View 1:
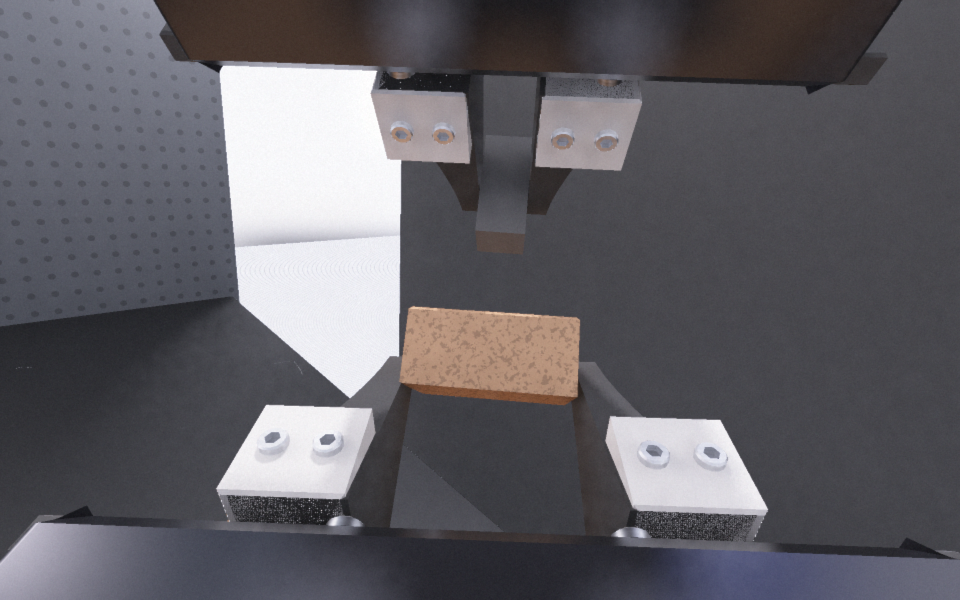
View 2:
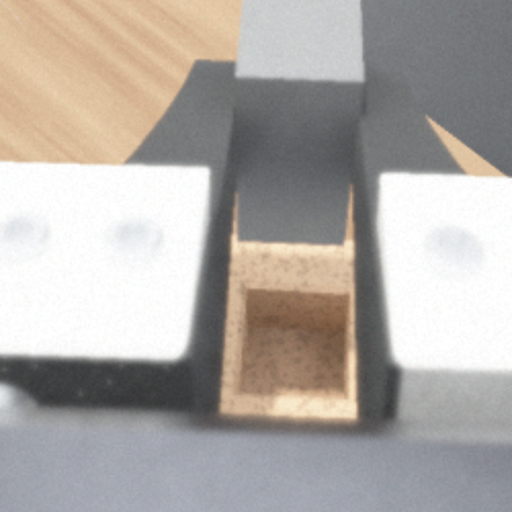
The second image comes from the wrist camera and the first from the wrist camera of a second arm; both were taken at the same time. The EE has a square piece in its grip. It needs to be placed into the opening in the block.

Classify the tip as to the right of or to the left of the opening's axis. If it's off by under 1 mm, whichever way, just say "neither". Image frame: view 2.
Left
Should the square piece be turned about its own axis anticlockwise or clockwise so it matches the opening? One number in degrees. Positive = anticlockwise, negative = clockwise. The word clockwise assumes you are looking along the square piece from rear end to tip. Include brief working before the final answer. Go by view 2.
Across its tip, its midline runs from (240, 196) to (343, 200)
Matched to the opening, that would run from (240, 195) to (343, 202)
So it's rolled about 2° anticlockwise
Answer: -2
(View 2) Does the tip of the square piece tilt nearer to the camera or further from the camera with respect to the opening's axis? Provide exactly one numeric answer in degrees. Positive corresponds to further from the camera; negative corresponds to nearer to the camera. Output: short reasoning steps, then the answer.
Tip at (291, 198)
20 mm back along its center line: (297, 86)
If it were straight, that would be at (295, 95)
The difference has a component of 9.3 px further from the camera
At about 7.64 px/mm, that's 9.3 / 7.64 = 1.2 mm
Its rear end leans asin(1.2 / 20) = 3° that way, so its tip points nearer to the camera
Answer: -3
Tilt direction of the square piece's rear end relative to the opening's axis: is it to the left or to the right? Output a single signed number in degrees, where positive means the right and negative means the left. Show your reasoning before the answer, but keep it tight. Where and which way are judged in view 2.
Tip at (291, 198)
20 mm back along its center line: (297, 86)
If it were straight, that would be at (295, 95)
The difference has a component of 1.7 px to the right
At about 9.52 px/mm, that's 1.7 / 9.52 = 0.2 mm
Its rear end leans asin(0.2 / 20) = 1° that way, so its tip points to the left
Answer: 1
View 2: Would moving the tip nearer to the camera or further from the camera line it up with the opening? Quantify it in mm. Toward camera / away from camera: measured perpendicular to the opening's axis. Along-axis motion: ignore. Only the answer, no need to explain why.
Nearer, 6.6 mm
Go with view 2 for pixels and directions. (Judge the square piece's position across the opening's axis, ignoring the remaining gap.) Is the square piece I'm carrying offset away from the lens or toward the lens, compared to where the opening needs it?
It's offset away from the lens.
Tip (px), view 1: (500, 242)
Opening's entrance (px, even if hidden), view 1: (497, 324)
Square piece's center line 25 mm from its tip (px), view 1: (507, 159)
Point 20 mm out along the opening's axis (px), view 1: (504, 243)
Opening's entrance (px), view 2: (296, 339)
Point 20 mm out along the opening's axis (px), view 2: (300, 262)
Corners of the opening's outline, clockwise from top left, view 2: (247, 285), (350, 291), (349, 397), (237, 389)
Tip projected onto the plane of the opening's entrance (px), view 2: (288, 290)
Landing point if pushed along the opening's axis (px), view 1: (493, 329)
